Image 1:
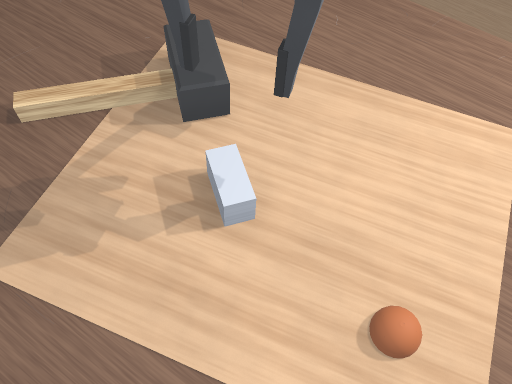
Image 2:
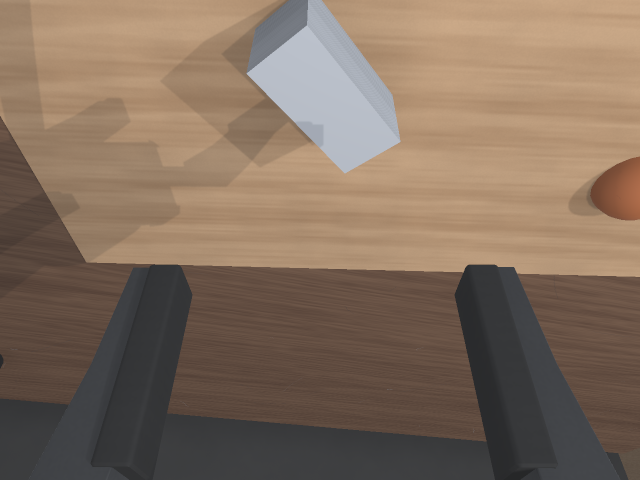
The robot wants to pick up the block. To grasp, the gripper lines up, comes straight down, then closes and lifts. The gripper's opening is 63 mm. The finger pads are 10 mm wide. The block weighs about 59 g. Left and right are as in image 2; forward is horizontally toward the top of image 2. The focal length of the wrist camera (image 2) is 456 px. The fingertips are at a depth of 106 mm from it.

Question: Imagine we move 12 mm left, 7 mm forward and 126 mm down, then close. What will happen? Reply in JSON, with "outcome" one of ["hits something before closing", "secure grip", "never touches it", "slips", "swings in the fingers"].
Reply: {"outcome": "slips"}

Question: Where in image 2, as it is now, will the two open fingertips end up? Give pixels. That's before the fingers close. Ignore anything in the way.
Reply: (214, 10) and (372, 9)

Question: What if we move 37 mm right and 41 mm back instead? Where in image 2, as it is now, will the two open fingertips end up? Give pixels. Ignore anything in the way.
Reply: (341, 358) and (551, 358)
